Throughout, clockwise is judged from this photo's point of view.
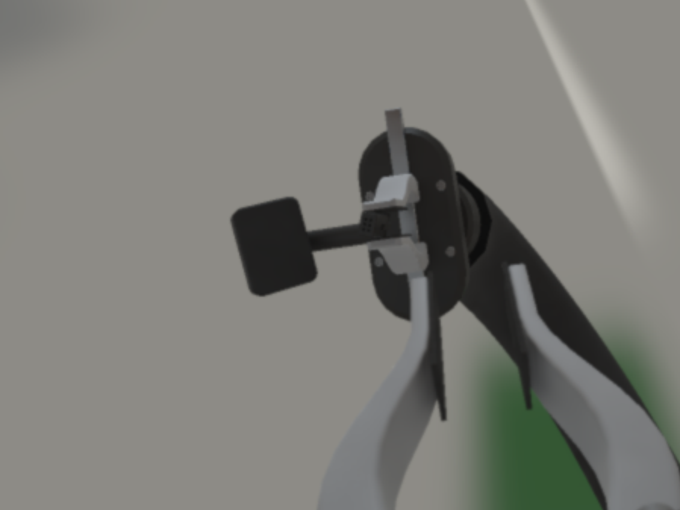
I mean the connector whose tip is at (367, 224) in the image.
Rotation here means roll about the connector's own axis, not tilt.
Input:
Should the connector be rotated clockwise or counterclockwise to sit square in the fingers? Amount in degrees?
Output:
19° counterclockwise
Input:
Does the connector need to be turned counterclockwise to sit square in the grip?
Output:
Yes
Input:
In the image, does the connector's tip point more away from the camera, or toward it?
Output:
Toward
